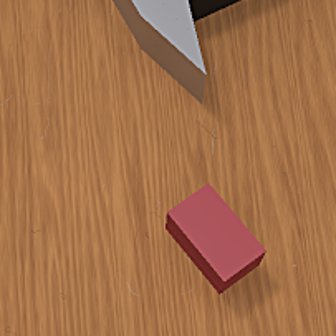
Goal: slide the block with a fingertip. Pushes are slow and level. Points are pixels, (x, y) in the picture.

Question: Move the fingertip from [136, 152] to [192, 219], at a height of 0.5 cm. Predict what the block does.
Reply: It slides along with almost no turn.
